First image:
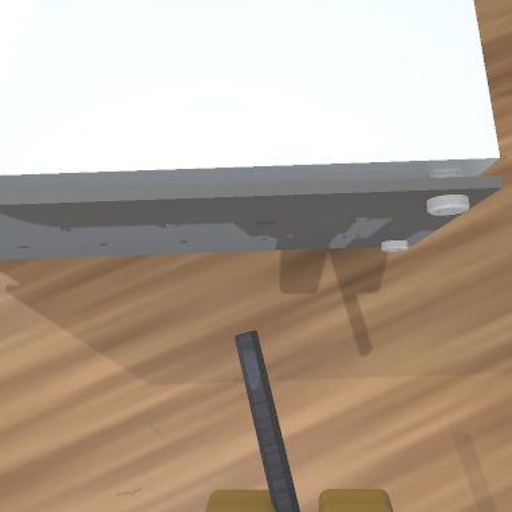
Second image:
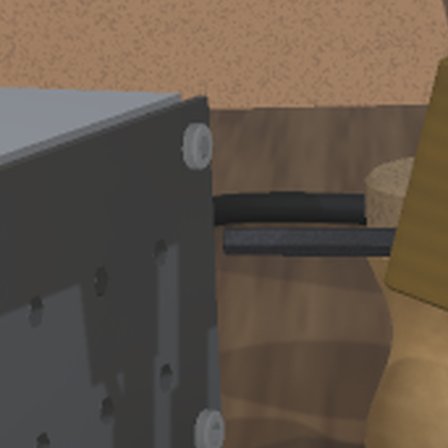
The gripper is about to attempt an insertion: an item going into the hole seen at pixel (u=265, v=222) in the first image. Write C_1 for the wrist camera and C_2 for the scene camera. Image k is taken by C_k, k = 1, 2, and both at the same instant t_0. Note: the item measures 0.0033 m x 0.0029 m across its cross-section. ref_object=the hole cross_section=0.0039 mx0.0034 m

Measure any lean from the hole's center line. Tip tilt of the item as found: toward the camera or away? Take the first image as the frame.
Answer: As found, the tip is tilted 2° away from the camera.
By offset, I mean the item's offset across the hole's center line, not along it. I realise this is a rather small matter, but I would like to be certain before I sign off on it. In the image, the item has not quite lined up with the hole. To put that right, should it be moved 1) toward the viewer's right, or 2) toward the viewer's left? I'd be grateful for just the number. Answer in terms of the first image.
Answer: 1
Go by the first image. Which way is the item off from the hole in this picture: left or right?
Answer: left
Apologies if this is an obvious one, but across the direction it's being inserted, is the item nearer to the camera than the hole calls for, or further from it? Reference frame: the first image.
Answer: nearer
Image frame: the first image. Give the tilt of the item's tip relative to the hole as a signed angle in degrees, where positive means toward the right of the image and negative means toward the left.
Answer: -13°
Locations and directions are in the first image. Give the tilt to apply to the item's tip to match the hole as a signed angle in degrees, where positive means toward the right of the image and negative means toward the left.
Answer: +13°
